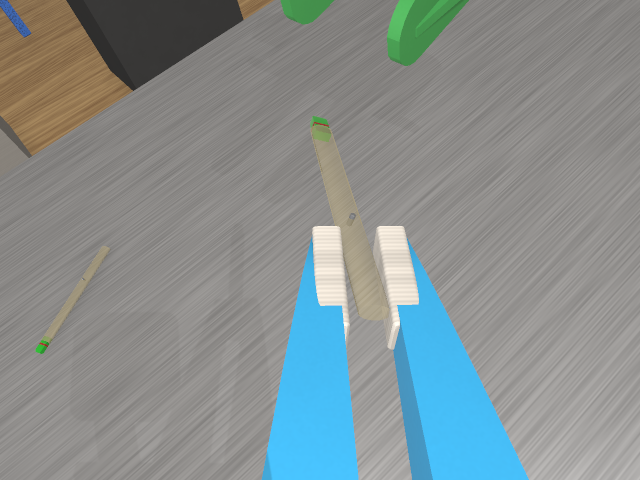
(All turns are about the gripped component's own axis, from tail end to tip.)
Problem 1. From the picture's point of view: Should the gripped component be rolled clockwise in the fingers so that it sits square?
No
